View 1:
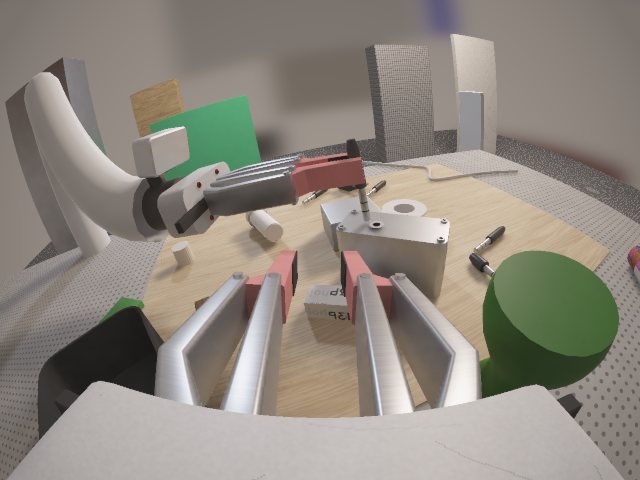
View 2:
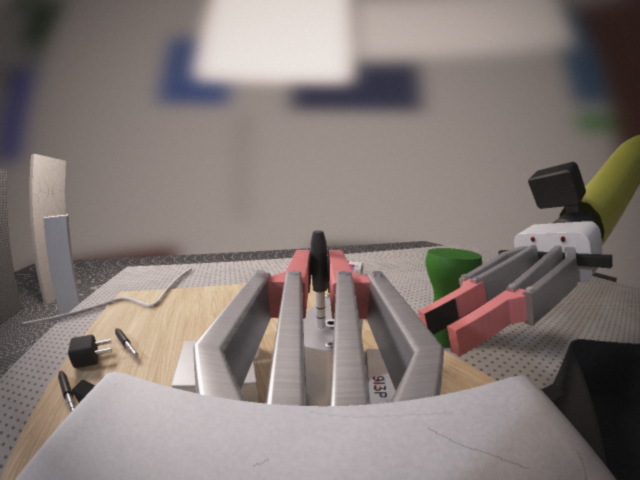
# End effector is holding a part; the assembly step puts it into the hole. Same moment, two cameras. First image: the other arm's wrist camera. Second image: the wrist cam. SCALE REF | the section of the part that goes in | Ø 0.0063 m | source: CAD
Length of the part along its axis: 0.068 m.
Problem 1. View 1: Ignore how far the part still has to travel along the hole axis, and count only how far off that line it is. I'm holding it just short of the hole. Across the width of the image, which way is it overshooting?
To the left.
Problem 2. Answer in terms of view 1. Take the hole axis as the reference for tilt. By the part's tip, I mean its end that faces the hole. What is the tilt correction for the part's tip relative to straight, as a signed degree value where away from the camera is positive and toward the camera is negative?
+2°
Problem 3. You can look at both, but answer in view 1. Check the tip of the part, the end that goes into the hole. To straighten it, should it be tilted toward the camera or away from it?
Away from it
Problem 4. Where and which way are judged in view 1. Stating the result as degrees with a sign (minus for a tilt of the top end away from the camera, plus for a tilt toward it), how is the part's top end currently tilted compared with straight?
-2°
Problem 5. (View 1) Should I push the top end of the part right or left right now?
Right
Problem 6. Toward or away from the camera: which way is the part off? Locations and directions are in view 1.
Away from the camera
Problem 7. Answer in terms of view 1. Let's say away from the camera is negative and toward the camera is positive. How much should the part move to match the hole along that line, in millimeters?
+7 mm
